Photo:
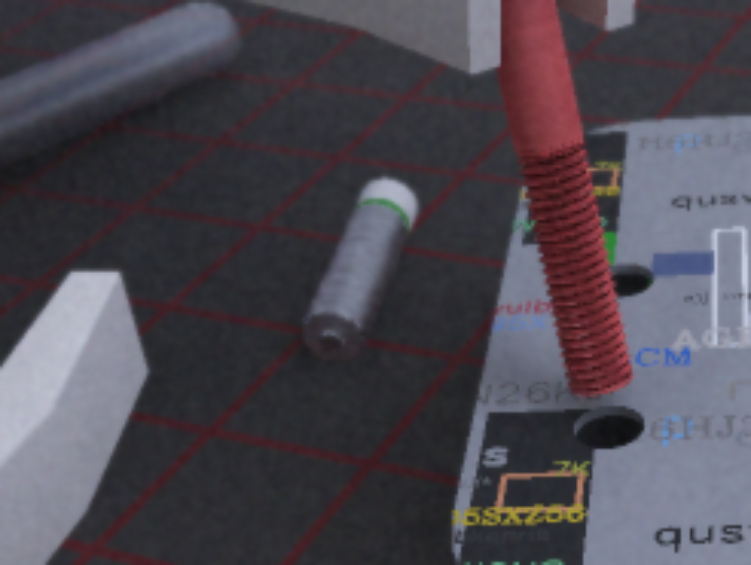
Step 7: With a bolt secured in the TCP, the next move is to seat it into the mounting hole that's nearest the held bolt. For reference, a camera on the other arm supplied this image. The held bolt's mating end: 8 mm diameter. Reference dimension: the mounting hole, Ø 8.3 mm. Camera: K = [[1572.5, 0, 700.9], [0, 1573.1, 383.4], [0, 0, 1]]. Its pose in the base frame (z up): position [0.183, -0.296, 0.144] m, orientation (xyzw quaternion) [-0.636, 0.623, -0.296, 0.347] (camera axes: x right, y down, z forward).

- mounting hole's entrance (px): (609, 426)
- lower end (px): (601, 383)
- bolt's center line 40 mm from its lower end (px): (527, 42)
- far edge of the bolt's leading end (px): (601, 372)
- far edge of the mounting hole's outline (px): (606, 405)
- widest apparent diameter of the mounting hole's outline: 72 px
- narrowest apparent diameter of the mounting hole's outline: 43 px
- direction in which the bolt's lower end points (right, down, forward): [0.18, 0.92, 0.35]
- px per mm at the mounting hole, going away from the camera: 5.2
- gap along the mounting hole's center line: 3.6 mm
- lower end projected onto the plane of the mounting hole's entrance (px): (604, 408)
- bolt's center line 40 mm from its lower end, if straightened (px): (564, 66)
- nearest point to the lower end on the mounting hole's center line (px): (606, 401)
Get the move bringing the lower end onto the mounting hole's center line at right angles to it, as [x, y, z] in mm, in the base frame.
[-3.5, -0.9, 0.0]
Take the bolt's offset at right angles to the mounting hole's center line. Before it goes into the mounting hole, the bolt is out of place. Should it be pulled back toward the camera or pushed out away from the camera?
Pulled back
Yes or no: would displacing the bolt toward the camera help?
Yes
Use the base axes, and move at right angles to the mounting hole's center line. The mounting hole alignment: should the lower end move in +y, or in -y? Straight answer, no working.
-y
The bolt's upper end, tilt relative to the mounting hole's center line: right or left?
left
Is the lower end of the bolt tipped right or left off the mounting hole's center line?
right
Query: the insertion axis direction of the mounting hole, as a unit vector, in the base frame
[0.00, 0.00, -1.00]
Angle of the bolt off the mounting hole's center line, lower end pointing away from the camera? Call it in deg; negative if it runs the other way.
-16
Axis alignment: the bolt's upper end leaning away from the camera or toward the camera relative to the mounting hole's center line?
away
